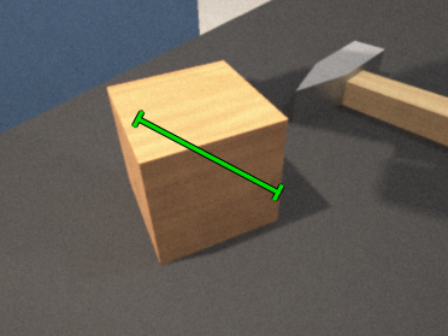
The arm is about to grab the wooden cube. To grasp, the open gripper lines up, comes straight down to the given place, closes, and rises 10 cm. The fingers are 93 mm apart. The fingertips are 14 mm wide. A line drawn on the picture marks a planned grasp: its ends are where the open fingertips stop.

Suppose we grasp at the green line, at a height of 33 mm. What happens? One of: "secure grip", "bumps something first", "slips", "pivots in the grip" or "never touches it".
secure grip
